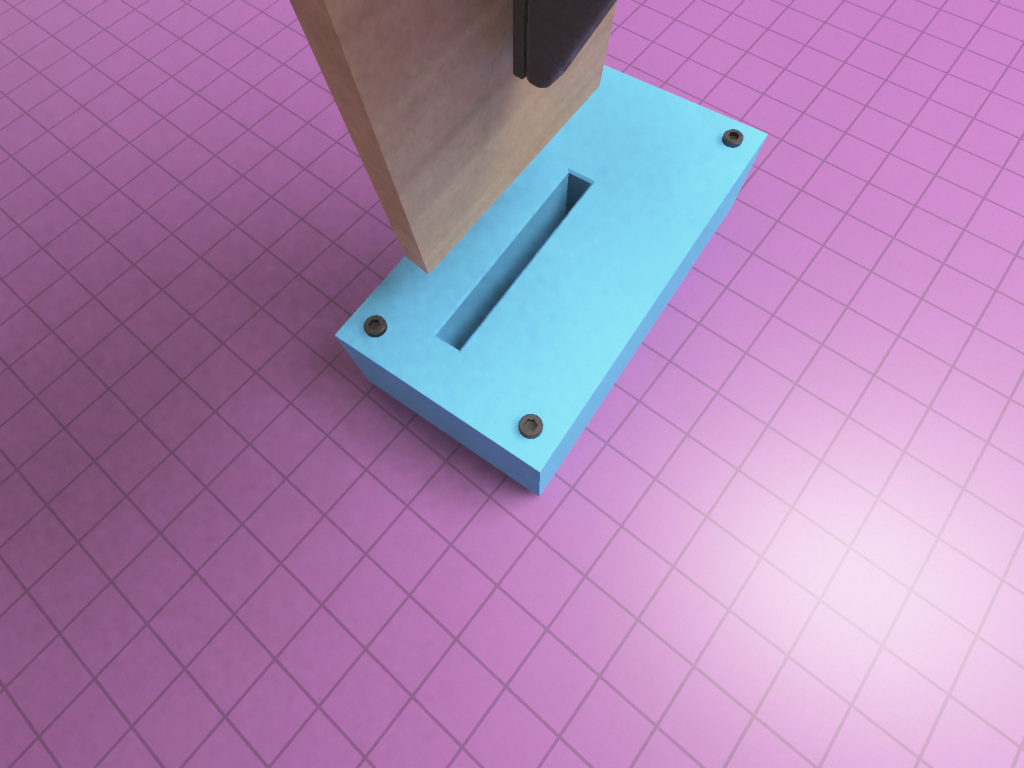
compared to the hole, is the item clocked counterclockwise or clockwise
clockwise
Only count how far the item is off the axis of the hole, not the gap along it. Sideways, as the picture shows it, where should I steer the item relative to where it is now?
Further right
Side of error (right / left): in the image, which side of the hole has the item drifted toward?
Left
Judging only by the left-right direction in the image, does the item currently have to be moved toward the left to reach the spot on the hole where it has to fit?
No
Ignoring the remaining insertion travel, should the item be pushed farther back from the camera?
No.
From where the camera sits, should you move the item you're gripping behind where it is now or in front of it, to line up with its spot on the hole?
In front
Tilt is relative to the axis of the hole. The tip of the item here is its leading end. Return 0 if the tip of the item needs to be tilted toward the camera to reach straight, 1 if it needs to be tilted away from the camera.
0
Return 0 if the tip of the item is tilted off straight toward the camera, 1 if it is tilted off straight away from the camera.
1
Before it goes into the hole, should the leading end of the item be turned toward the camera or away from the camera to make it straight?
toward
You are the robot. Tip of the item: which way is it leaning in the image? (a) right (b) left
b
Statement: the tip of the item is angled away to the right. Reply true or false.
false
